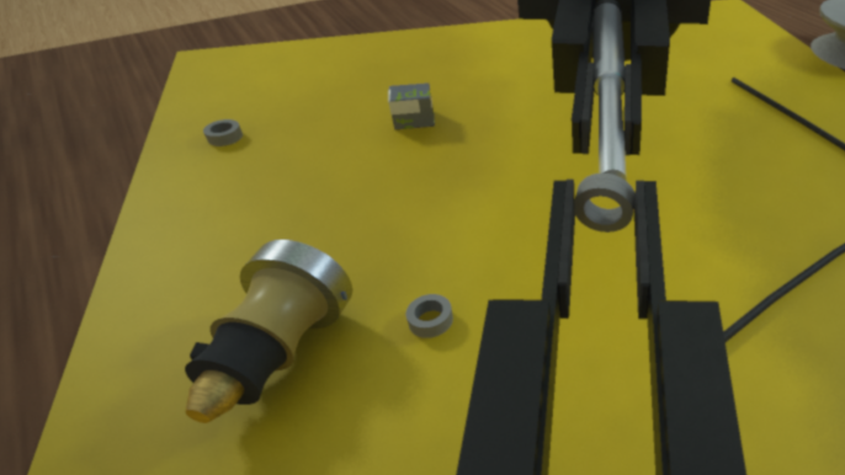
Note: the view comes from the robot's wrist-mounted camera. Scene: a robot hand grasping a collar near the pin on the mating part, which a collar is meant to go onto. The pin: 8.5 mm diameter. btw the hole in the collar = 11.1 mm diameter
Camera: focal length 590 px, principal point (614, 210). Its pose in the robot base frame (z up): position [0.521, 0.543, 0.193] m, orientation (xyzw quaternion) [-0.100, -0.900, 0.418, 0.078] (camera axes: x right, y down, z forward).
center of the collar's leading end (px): (606, 195)
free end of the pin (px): (612, 180)
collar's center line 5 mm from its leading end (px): (603, 206)
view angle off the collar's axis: 43 degrees
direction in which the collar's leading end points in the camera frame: [0.14, -0.68, 0.72]
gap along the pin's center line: 8 mm
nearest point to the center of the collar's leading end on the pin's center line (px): (613, 197)
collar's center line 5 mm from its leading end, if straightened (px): (606, 206)
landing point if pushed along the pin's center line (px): (606, 178)
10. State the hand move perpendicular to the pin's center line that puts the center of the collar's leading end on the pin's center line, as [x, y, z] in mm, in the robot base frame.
[-2.0, 0.4, -0.7]
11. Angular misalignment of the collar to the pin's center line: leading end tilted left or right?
right
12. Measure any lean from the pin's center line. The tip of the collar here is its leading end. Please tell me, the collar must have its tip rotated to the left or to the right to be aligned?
To the left.
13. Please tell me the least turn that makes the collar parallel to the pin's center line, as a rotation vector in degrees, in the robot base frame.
[1, 0, 9]
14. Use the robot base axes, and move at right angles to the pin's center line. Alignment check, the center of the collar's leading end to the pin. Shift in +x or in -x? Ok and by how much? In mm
-x, 2 mm
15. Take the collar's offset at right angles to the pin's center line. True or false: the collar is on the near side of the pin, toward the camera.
True
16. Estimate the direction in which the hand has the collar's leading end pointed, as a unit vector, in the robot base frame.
[-0.37, -0.92, 0.07]
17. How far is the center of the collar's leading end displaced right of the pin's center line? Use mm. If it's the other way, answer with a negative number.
-2
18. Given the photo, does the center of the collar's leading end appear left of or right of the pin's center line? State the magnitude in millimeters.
left, 2 mm
